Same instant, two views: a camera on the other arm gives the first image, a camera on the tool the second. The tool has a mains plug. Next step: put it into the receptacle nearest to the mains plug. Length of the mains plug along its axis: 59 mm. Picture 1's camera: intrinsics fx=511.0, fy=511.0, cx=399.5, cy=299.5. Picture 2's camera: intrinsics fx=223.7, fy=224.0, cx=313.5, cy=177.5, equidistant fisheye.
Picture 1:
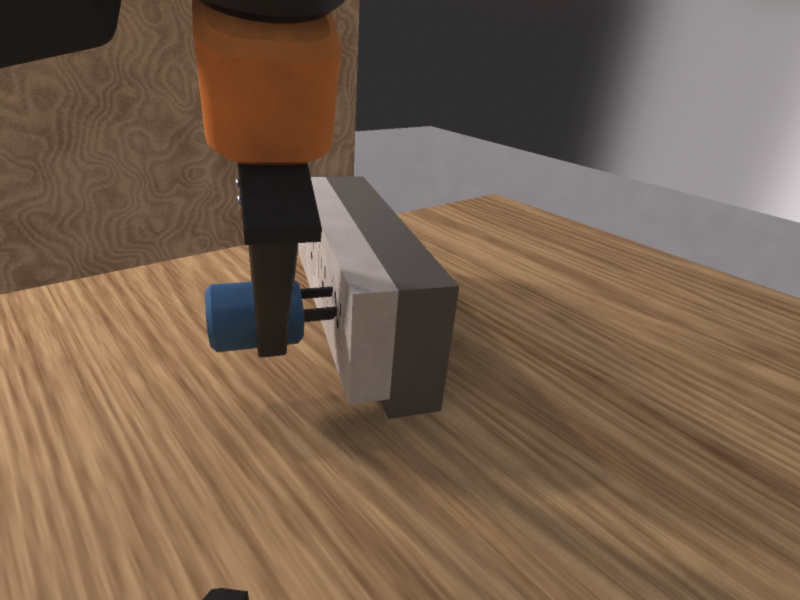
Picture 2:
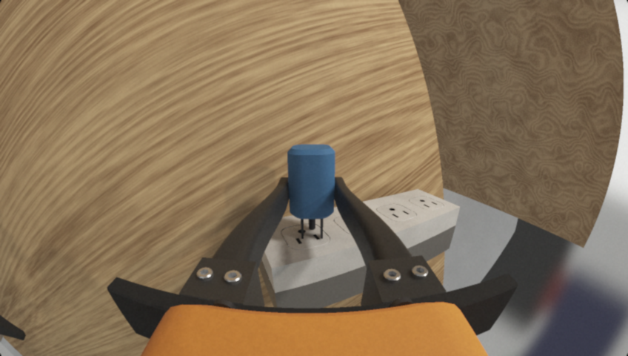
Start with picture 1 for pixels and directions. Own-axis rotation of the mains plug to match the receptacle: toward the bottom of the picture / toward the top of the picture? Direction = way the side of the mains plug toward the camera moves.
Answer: up
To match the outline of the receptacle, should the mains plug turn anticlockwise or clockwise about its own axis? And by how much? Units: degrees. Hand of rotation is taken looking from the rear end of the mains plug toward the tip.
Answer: 23° anticlockwise
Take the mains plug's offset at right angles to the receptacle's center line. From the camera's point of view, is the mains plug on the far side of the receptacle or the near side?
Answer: The far side
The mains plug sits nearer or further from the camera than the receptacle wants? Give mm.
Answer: Further, 4.7 mm.
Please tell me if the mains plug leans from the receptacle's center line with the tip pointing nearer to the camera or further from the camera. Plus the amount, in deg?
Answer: 0°
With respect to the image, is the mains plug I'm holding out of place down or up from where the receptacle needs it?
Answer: up
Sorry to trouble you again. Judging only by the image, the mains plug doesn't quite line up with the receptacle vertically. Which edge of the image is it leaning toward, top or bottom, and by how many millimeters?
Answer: Top, 2.7 mm
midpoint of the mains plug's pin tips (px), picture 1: (334, 307)
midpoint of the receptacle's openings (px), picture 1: (337, 312)
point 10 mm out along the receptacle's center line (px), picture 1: (317, 314)
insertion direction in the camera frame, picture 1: [0.95, -0.08, 0.29]
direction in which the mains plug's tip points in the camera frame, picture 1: [0.95, -0.08, 0.29]
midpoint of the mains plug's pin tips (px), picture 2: (312, 232)
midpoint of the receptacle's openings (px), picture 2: (304, 235)
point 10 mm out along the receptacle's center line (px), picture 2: (304, 222)
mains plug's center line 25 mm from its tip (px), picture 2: (311, 199)
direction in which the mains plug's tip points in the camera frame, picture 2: [0.01, 0.96, 0.28]
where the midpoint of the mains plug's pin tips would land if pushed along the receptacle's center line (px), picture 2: (312, 233)
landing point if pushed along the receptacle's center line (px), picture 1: (335, 307)
